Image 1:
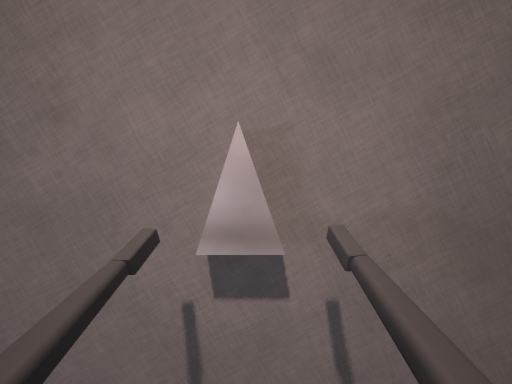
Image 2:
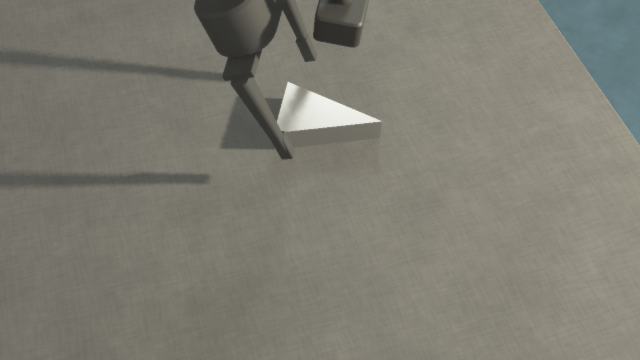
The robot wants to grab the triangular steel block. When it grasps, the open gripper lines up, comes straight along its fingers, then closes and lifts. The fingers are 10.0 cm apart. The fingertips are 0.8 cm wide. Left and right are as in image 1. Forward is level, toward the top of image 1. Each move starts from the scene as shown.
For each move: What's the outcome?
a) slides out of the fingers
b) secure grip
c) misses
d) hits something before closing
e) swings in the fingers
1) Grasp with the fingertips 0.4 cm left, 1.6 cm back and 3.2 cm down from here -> d
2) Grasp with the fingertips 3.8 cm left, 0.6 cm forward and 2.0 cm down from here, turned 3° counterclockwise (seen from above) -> d
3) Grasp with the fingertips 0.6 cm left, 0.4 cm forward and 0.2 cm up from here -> c
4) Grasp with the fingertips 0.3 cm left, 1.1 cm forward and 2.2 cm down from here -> b
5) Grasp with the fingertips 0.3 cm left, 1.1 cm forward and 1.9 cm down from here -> b
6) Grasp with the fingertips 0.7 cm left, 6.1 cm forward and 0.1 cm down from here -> c
